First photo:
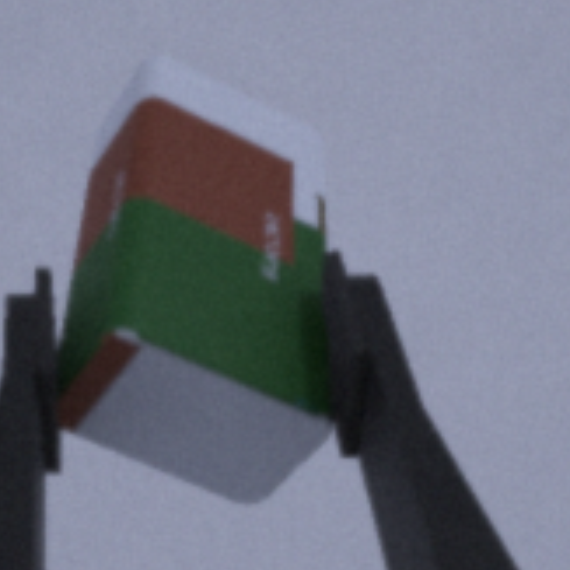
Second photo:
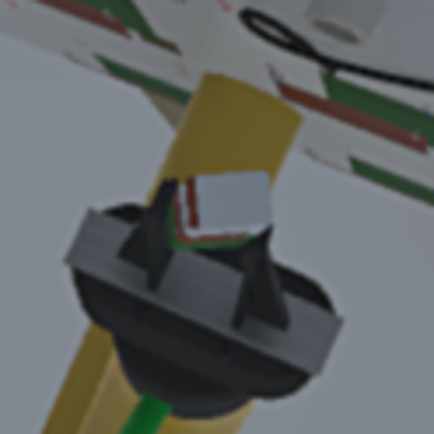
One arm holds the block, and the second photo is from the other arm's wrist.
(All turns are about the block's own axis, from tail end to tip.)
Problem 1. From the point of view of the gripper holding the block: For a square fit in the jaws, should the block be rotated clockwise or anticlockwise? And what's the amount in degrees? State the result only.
30° anticlockwise

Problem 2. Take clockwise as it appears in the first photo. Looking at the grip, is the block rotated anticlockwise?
No

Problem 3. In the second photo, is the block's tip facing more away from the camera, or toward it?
Toward

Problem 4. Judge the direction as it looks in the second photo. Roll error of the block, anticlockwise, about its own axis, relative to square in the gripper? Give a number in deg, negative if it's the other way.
30

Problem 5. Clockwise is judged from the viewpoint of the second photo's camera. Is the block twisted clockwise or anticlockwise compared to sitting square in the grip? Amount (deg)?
30° anticlockwise
